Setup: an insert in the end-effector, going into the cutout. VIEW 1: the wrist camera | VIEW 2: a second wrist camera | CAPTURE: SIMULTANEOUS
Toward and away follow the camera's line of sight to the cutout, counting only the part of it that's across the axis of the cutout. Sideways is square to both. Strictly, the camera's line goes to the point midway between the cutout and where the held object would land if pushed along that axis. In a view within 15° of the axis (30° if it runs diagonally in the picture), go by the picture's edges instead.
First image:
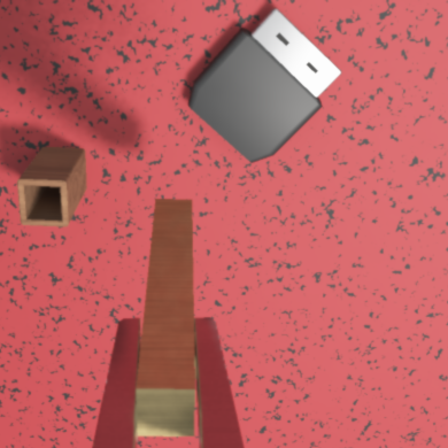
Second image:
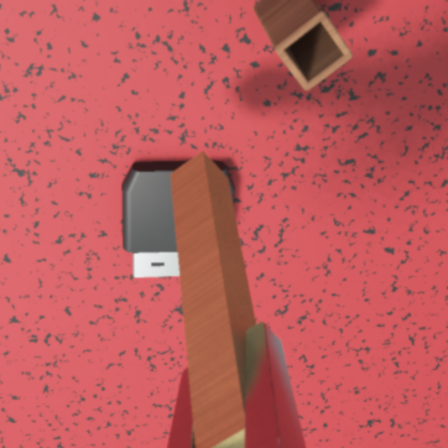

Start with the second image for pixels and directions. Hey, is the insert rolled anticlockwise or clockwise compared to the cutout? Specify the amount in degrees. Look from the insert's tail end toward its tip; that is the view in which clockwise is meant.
1° anticlockwise
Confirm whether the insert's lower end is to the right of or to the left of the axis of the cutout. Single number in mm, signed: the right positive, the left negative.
-34.9
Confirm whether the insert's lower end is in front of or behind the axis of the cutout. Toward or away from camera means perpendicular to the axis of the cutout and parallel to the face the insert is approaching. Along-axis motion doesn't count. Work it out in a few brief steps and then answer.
The second image: tip at x=199, y=176, cutout at x=314, y=52
The first image: tip at x=173, y=216, cutout at x=42, y=203
Let g be the gap along the axis, d the offset away from the second image's camera, and s the offset to the right in the second image
s ≈ -34.9 mm
In the second image it looks 7.9 mm out along the axis: 0.42 g + 0.89 d + 0.19 s = 7.9
In the first image it looks -14.9 mm out along the axis: 0.43 g - 0.86 d + 0.27 s = -14.9
Solving: g = 10.2 mm, d = 11.5 mm
Answer: behind
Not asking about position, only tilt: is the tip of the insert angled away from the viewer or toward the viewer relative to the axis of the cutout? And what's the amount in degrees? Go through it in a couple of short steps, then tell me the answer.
Tip at x=199, y=176
50 mm back along its center line: x=219, y=317
If it were straight, that would be at x=233, y=308
The difference has a component of 3.5 px away from the viewer
At about 4.31 px/mm, that's 3.5 / 4.31 = 0.8 mm
Its tail end leans asin(0.8 / 50) = 1° that way, so its tip points toward the viewer
Answer: 1° toward
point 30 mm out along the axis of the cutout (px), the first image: x=14, y=250
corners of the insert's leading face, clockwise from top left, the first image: x=155, y=198, x=192, y=199, x=191, y=233, x=155, y=232
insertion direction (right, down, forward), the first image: [0.07, -0.45, 0.89]
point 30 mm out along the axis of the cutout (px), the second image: x=349, y=108
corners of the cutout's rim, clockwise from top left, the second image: x=284, y=50, x=321, y=21, x=344, y=55, x=308, y=82
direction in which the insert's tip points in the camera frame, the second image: [-0.11, -0.63, 0.77]
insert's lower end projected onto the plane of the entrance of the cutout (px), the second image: x=194, y=155
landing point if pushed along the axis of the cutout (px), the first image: x=176, y=201
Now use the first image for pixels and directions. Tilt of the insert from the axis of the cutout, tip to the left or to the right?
left
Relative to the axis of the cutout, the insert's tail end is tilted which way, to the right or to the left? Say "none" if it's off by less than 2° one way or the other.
right
